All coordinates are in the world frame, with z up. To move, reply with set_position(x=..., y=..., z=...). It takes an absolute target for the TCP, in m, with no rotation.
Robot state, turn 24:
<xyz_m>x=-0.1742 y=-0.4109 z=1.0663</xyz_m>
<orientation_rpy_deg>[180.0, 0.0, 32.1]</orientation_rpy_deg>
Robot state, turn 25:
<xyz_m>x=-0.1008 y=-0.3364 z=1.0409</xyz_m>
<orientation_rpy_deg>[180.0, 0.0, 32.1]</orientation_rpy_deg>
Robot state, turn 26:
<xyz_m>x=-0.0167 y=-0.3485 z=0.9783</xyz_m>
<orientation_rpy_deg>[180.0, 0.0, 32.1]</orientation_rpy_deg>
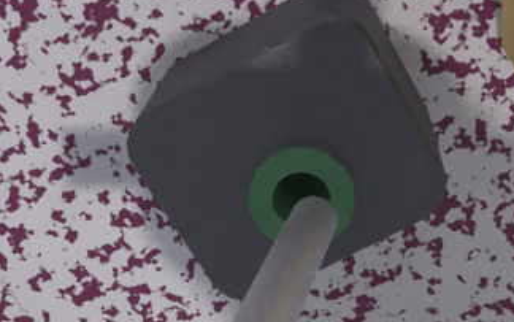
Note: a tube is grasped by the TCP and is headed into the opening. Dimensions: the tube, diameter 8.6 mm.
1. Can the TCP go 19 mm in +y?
set_position(x=-0.0167, y=-0.3295, z=0.9783)
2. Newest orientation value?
[180.0, 0.0, 32.1]
